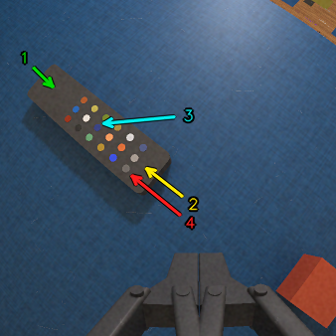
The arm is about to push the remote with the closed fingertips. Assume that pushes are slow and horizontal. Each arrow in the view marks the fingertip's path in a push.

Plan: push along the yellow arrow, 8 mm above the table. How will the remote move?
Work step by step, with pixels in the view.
The push goes from (181, 196) to (146, 168).
In the view, it goes mostly left.
The center of mass is at (92, 123).
The push's line passes through the center of mass.
Pushing left, through the center of mass, slides it with almost no turn.
Answer: It slides along with almost no turn.
